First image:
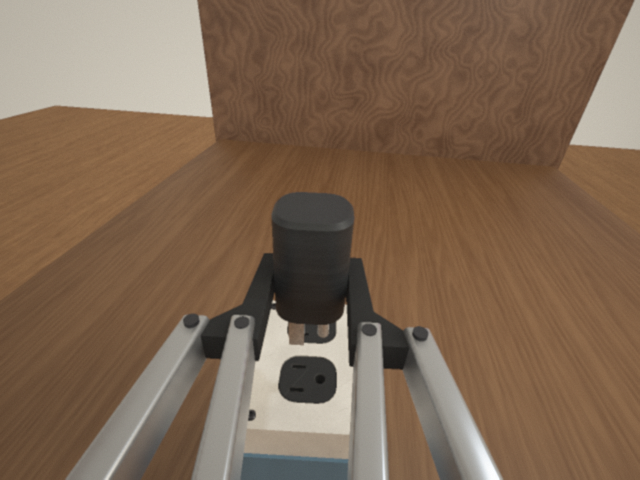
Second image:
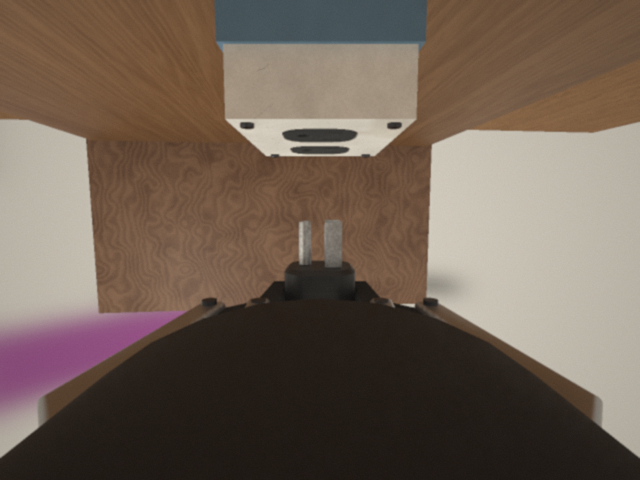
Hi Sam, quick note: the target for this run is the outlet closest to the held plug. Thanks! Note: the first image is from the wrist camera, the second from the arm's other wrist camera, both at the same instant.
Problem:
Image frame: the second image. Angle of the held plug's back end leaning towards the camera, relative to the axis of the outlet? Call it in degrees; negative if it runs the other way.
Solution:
0
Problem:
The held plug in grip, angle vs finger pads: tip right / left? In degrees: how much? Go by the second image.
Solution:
0°
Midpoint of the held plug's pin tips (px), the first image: (309, 333)
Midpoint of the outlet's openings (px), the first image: (308, 377)
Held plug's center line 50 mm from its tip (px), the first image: (312, 237)
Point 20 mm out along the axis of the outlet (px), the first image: (308, 351)
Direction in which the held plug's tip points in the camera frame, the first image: [-0.04, 0.84, 0.54]
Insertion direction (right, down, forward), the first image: [-0.04, 0.84, 0.55]
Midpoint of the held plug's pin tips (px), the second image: (319, 220)
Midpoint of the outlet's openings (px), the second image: (320, 136)
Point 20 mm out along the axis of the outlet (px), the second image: (320, 189)
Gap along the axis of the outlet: 32 mm
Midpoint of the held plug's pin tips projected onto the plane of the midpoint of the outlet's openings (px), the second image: (319, 136)
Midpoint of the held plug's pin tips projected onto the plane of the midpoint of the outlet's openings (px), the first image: (308, 377)
